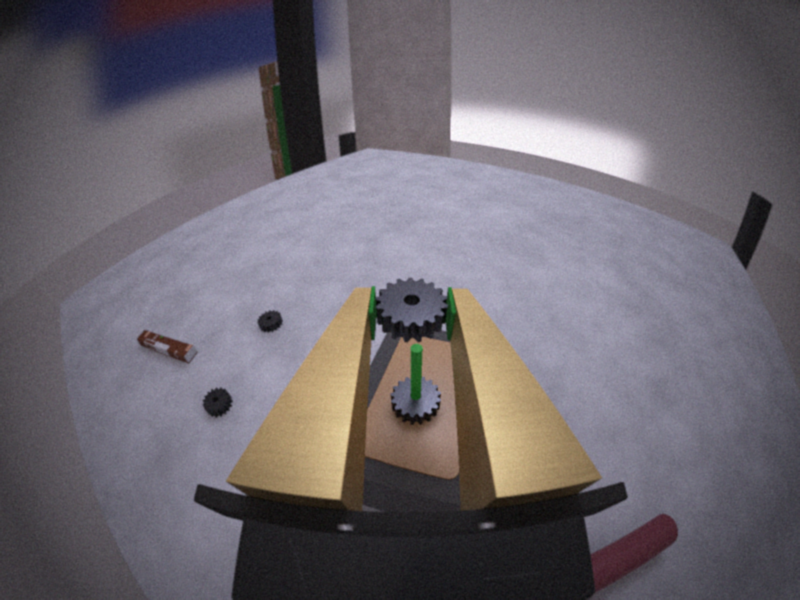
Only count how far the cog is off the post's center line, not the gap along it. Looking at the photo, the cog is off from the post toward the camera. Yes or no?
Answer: Yes

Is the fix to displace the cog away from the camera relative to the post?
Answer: Yes

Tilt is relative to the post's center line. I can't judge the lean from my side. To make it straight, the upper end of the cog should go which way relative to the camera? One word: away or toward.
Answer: away

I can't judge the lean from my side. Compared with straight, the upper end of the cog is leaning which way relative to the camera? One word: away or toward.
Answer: toward

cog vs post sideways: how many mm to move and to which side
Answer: 3 mm, right

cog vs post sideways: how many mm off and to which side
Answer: 3 mm, left
